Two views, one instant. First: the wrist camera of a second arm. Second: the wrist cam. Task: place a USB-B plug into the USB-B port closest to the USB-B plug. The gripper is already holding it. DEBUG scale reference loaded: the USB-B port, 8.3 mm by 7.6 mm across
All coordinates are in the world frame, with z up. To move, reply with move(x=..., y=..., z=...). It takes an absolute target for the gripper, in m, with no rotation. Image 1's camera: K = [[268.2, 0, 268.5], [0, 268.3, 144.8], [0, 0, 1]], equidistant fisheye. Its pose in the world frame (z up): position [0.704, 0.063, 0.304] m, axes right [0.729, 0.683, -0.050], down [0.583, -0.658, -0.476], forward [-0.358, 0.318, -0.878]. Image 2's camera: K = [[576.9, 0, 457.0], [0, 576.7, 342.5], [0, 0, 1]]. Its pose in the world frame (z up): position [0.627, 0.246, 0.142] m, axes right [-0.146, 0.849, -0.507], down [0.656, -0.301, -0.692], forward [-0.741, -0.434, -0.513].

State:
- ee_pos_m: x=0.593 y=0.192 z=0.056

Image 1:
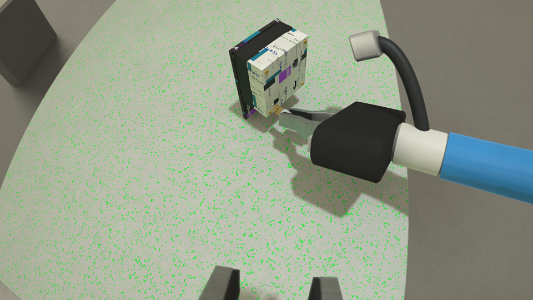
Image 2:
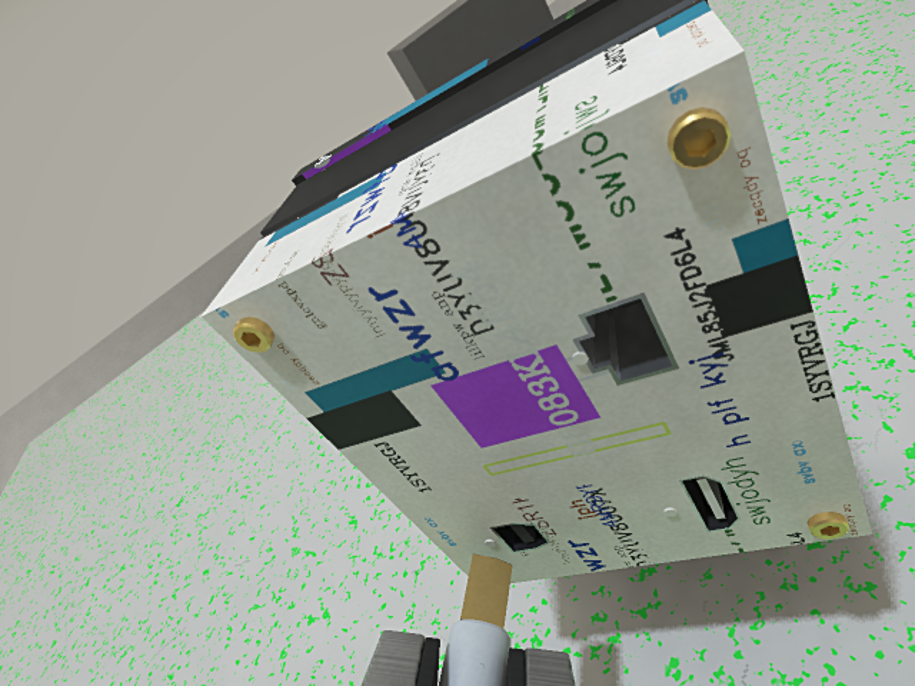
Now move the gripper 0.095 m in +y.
move(x=0.593, y=0.287, z=0.056)
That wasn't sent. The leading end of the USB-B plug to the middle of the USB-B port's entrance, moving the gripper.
move(x=0.589, y=0.198, z=0.057)
